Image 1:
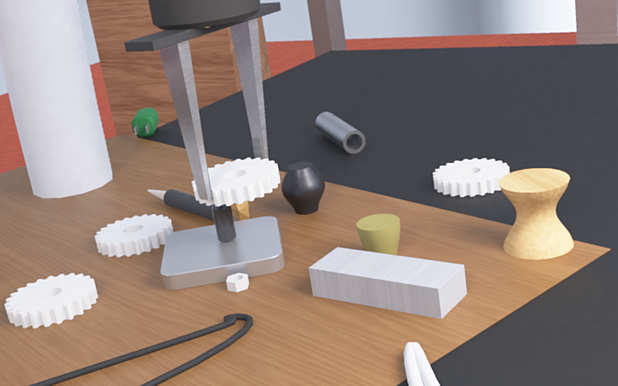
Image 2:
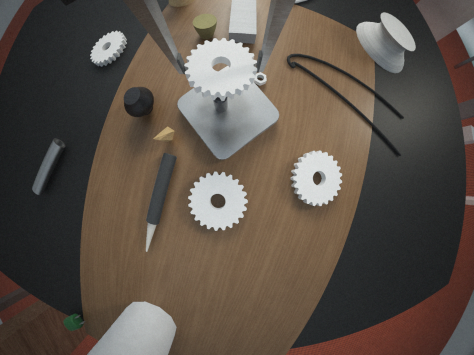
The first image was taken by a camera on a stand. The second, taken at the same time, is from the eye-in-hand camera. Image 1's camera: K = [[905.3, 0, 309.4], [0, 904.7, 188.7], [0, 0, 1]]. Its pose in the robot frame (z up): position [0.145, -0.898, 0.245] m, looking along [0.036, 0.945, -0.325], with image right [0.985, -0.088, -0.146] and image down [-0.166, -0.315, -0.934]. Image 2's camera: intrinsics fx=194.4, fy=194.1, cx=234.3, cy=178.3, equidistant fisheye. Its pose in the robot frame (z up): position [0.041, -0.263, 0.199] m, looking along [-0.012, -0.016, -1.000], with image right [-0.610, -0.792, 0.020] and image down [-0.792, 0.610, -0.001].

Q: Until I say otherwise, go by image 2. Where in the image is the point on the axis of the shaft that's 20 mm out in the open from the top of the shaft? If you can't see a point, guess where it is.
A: (218, 85)
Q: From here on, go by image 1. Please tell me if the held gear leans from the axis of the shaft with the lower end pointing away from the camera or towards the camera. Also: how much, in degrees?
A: away, 2.4°
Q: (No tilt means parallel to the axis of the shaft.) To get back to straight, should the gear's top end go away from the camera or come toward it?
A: Away
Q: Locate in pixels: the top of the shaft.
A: (220, 203)
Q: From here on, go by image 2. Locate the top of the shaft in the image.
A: (219, 95)
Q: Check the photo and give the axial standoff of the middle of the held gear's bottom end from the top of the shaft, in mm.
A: 13.3 mm
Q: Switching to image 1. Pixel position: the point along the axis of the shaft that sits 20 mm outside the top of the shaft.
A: (215, 176)
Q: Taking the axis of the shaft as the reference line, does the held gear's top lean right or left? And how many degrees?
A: left, 2.0°
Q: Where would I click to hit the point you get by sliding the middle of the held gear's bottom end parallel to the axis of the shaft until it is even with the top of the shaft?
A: (241, 206)
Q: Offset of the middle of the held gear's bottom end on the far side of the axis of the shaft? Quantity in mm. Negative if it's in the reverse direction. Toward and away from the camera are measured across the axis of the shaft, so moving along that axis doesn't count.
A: -13.1
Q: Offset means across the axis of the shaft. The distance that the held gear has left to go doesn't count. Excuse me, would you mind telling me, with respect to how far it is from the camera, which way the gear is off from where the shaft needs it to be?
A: Too near the camera
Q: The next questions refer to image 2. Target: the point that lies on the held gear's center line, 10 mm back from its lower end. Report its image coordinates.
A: (221, 64)
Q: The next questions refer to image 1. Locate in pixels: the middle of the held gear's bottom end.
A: (237, 188)
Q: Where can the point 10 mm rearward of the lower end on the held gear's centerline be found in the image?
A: (234, 174)
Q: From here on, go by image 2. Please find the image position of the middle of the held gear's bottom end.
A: (220, 70)
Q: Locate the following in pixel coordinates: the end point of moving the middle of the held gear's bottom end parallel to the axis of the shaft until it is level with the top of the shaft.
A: (221, 77)
